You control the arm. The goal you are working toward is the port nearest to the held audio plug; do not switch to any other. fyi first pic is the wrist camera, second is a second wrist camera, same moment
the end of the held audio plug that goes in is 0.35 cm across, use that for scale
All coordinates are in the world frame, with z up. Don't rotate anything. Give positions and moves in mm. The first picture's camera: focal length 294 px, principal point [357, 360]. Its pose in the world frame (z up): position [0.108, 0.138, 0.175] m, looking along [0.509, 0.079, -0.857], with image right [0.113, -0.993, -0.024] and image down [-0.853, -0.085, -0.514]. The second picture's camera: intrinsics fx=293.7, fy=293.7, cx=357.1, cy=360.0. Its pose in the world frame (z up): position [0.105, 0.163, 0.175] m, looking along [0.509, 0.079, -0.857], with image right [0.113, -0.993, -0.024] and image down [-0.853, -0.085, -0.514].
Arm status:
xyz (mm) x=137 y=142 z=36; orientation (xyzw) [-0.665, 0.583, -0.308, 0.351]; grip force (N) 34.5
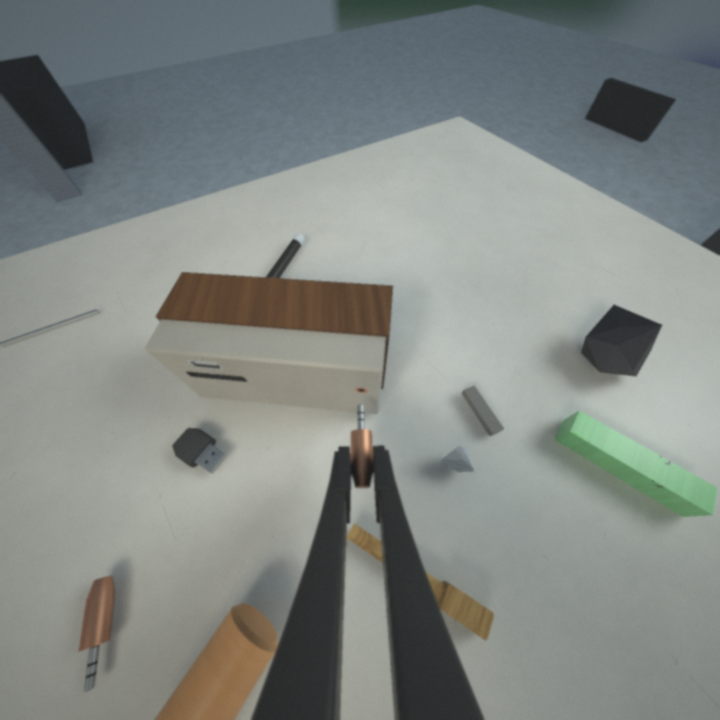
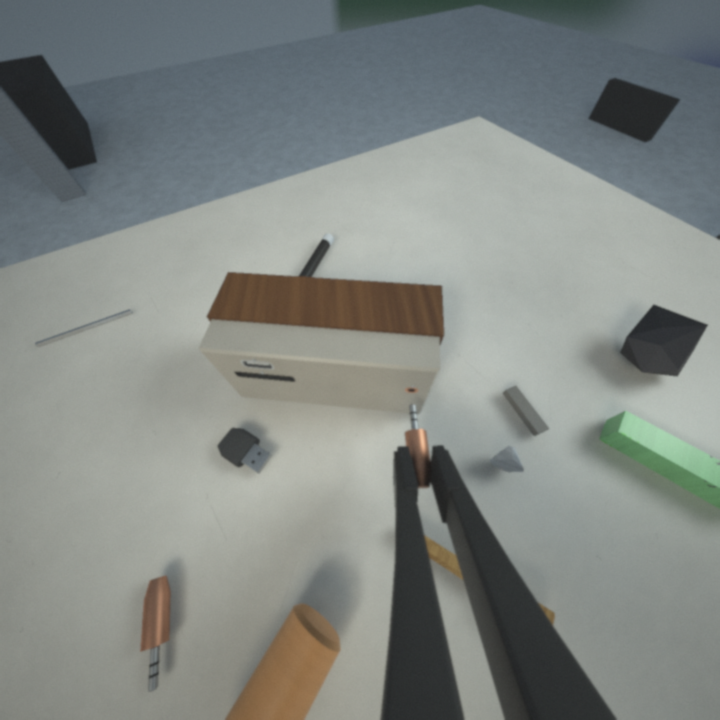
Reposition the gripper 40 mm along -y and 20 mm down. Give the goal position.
x=137 y=102 z=16
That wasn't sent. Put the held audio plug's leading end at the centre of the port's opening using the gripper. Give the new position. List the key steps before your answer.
Now at x=137 y=142 z=36
Move by x=8 y=0 z=0
x: 137 + 8 = 145
y: 142 + 0 = 142
z: 36 + 0 = 36
Answer: x=145 y=142 z=36
